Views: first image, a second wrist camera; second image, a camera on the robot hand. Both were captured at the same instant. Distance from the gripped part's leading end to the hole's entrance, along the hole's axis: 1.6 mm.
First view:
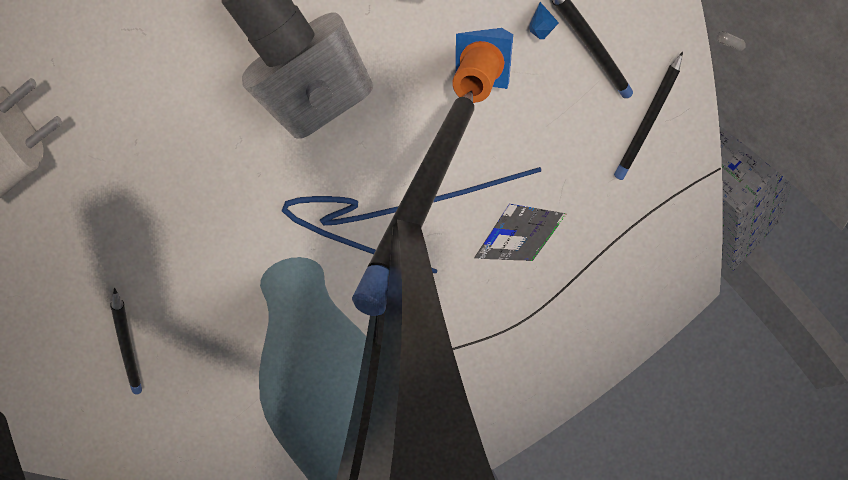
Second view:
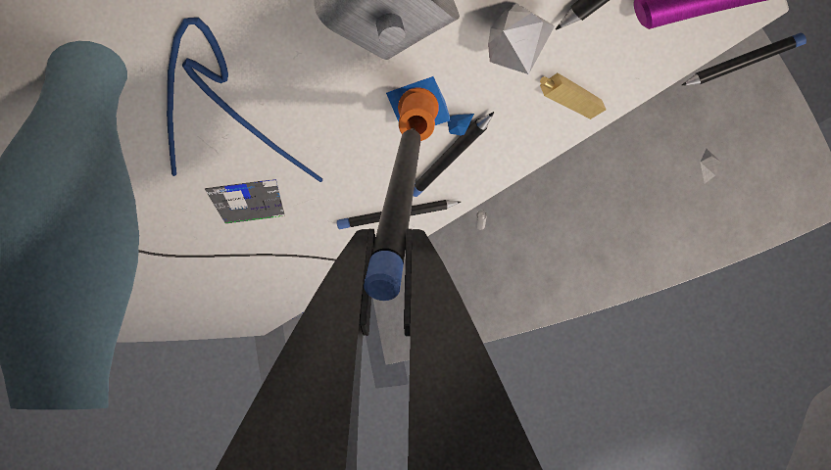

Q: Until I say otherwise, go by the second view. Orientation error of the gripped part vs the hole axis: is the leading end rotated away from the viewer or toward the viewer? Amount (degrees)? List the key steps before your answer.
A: Leading end at (413, 128)
50 mm back along its center line: (403, 177)
If it were straight, that would be at (407, 180)
The difference has a component of 3.1 px toward the viewer
At about 2.53 px/mm, that's 3.1 / 2.53 = 1.2 mm
Its tail end leans asin(1.2 / 50) = 1° that way, so its leading end points away from the viewer
Answer: away, 1°
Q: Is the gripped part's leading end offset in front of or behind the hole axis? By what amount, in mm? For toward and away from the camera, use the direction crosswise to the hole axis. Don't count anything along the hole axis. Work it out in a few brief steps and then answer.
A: The second view: leading end at (413, 128), hole at (416, 125)
The first view: leading end at (471, 91), hole at (471, 85)
Let g be the gap along the axis, d the offset away from the second view's camera, and s the offset to the right in the second view
s ≈ -1.4 mm
In the second view it looks 1.6 mm out along the axis: 0.36 g + 0.93 d + 0.01 s = 1.6
In the first view it looks 2.1 mm out along the axis: 0.47 g + 0.12 d - 0.87 s = 2.1
Solving: g = 1.6 mm, d = 1.1 mm
Answer: behind, 1.1 mm
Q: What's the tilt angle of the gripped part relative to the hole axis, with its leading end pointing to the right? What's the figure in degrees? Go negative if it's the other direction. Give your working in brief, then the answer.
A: Leading end at (413, 128)
50 mm back along its center line: (403, 177)
If it were straight, that would be at (407, 180)
The difference has a component of 4.4 px to the left
At about 2.88 px/mm, that's 4.4 / 2.88 = 1.5 mm
Its tail end leans asin(1.5 / 50) = 2° that way, so its leading end points to the right
Answer: 2
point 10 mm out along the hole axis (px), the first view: (466, 96)
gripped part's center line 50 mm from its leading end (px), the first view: (437, 161)
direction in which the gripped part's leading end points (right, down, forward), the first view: [0.29, -0.70, 0.65]
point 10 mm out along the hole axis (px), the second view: (415, 133)
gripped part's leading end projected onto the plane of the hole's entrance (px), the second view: (413, 127)
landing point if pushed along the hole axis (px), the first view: (472, 89)
